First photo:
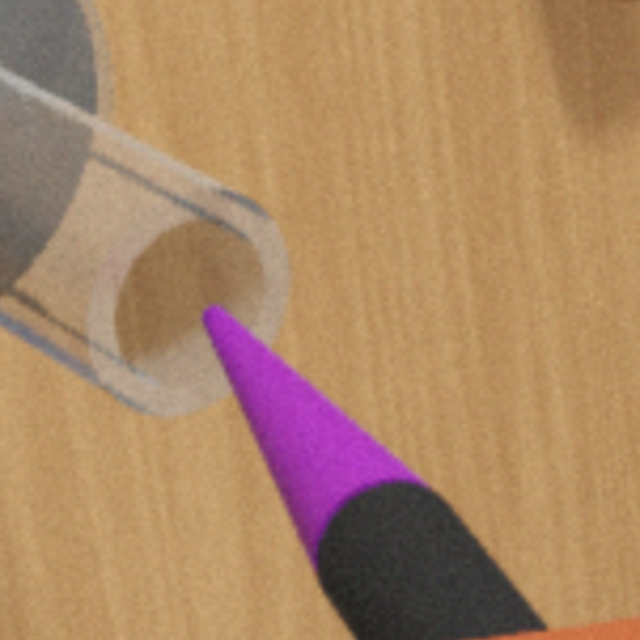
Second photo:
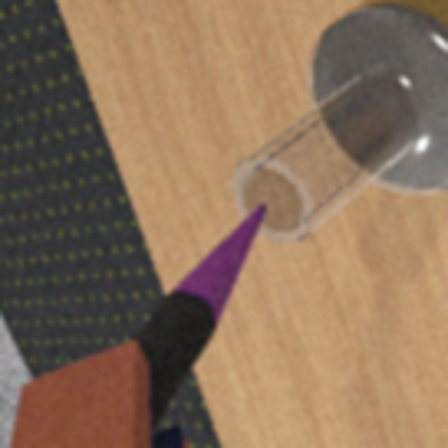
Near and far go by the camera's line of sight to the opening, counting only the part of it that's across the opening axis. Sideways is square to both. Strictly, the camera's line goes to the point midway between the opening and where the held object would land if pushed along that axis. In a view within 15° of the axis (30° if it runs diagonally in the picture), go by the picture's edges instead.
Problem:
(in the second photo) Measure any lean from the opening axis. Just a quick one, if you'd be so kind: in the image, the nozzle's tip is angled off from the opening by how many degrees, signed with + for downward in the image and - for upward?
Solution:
-9°
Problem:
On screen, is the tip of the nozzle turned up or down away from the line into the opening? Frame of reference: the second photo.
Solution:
up
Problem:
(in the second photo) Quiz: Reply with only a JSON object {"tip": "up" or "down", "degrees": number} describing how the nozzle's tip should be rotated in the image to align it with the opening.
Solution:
{"tip": "down", "degrees": 9}
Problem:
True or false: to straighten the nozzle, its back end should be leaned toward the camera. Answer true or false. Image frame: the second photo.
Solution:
false
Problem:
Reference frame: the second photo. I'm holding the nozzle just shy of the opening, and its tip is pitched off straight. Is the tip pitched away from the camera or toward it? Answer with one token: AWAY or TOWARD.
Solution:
AWAY
